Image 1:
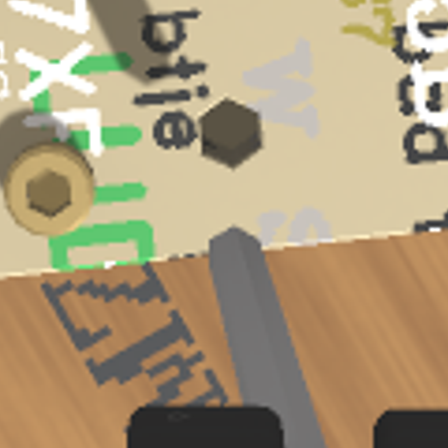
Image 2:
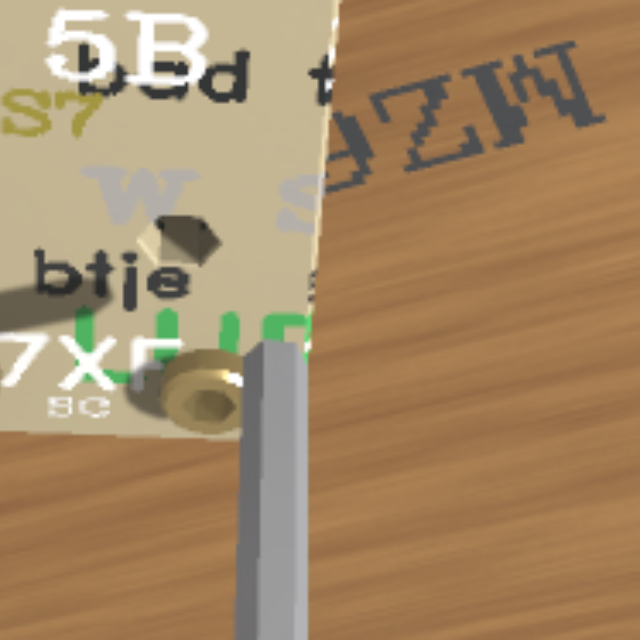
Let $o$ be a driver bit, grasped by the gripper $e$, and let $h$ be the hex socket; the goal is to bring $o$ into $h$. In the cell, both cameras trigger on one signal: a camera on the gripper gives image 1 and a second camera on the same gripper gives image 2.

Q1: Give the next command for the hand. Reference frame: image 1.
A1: Tilt the driver bit's tail end 4° to the left, pivoting on its tip. Roll it 7° anticlockwise, as seen from its tail end. Move the driver bit 5.4 mm nearer to the camera. Then push it straight in.
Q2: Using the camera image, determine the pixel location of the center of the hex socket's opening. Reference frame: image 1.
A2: (229, 132)
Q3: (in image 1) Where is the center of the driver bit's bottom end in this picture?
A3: (234, 252)
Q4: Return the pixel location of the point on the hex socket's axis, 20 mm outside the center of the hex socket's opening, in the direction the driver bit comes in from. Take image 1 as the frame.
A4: (235, 226)
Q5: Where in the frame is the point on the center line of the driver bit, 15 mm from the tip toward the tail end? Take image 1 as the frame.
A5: (257, 336)
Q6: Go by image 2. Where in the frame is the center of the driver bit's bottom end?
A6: (275, 357)
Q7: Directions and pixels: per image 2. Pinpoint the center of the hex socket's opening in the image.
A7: (179, 241)
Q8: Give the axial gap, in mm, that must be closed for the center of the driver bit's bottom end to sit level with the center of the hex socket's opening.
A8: 7.0 mm
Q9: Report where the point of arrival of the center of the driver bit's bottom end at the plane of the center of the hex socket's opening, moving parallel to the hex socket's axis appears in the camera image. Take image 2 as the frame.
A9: (276, 251)
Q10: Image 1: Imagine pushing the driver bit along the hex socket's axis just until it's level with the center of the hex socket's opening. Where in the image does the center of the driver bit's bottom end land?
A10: (231, 218)
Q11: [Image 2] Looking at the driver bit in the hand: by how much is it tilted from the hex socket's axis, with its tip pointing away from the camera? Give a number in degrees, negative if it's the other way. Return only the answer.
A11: +4
